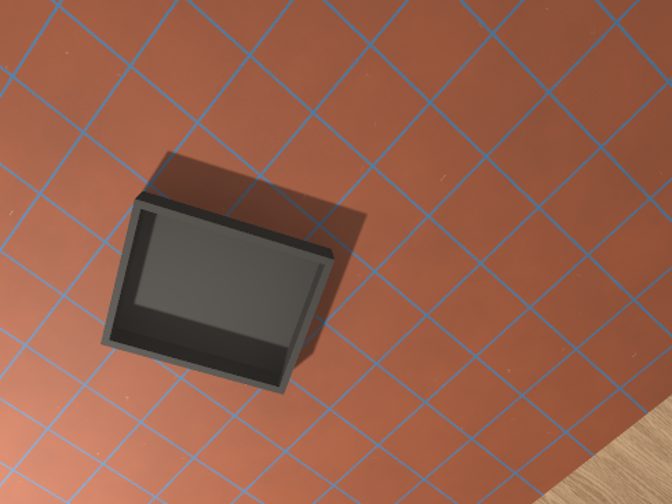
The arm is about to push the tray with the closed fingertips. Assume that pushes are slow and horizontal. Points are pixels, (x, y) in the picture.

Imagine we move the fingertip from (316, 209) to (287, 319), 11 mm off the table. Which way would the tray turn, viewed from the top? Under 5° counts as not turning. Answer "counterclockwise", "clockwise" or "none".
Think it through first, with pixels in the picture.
In the picture, it goes mostly down.
The center of mass is at (216, 294).
The push's line passes right of the center of mass.
Pushing down, right of the center of mass, turns it clockwise.
Answer: clockwise
